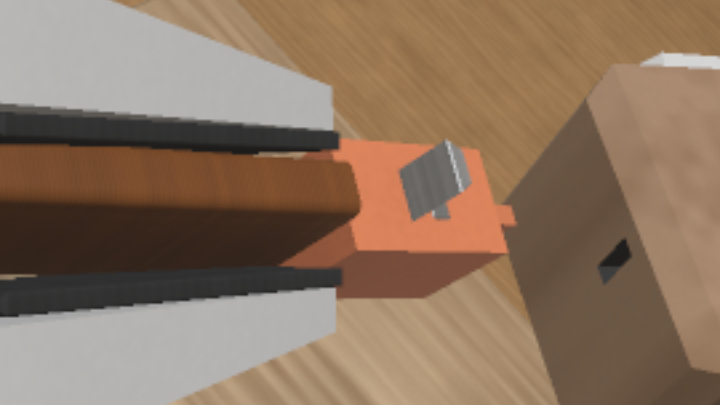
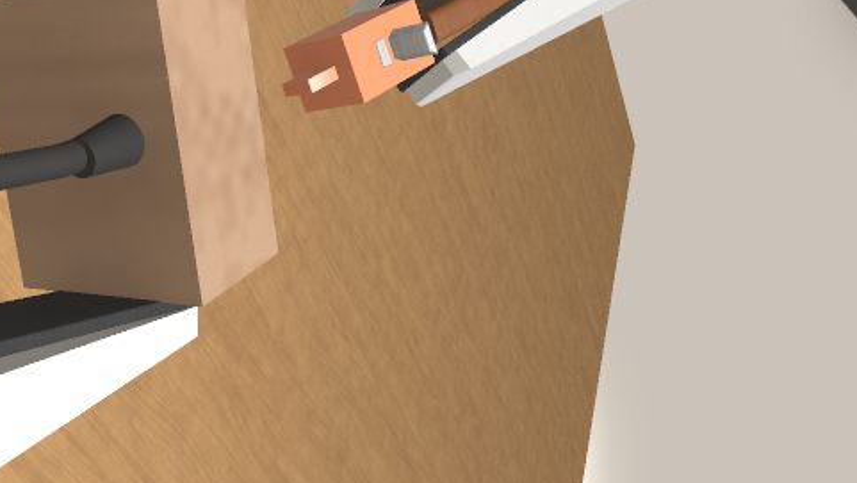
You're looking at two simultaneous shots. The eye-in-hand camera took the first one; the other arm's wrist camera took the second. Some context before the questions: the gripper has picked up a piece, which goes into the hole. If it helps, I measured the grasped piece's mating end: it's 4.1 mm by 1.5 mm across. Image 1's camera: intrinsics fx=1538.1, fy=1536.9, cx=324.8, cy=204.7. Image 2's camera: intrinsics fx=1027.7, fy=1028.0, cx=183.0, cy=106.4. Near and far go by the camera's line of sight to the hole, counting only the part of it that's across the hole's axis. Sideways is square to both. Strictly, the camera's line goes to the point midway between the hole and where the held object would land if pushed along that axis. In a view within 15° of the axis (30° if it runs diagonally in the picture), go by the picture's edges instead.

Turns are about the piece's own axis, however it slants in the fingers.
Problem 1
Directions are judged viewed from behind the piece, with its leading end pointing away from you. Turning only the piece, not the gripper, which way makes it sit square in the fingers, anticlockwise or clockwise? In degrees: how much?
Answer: clockwise, 22°
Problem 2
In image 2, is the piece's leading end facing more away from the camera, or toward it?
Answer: toward
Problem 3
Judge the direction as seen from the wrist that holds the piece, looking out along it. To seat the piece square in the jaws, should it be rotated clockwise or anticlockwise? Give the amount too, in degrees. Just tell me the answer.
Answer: clockwise, 22°
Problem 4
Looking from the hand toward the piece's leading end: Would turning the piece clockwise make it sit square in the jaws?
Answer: yes
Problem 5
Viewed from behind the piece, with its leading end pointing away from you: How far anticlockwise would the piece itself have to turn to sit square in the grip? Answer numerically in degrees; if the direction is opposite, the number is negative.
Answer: -22
